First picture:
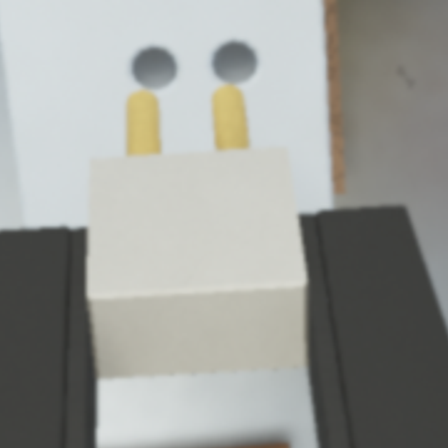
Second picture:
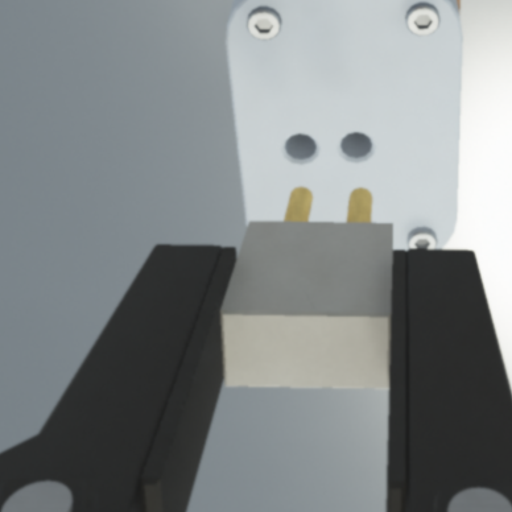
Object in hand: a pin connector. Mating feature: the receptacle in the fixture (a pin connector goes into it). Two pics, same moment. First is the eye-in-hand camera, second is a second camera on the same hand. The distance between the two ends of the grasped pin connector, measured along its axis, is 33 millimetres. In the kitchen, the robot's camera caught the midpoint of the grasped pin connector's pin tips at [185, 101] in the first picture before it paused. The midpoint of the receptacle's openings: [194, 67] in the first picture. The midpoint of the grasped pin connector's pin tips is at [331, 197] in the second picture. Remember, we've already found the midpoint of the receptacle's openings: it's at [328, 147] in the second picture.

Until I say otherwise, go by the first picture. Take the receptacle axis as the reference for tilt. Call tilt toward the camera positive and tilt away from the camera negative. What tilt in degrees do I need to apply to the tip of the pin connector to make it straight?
-11°
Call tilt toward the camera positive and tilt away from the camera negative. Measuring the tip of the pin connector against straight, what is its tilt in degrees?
+11°
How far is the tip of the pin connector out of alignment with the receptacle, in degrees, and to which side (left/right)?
4 degrees, left
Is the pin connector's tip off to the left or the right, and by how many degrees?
The left, 4°
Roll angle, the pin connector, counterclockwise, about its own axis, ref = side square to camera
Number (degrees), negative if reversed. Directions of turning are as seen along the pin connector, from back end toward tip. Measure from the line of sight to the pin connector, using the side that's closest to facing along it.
0
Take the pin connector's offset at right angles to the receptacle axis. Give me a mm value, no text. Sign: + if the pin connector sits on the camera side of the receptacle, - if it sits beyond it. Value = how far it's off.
0.7
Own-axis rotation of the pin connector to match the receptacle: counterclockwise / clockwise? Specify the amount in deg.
Counterclockwise, 2 degrees
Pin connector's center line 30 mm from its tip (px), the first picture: [198, 309]
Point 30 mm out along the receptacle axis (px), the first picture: [188, 200]
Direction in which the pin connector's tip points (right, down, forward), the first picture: [-0.02, -0.58, 0.81]
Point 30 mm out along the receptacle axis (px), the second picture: [320, 301]
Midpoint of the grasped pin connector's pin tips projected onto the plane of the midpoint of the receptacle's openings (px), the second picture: [333, 152]
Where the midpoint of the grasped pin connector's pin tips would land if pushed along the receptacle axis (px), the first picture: [187, 61]
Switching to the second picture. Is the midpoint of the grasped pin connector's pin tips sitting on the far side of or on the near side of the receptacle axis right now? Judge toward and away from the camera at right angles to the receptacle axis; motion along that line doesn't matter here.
Far side
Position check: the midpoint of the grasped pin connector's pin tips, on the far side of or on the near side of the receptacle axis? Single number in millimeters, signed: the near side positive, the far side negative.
-0.7
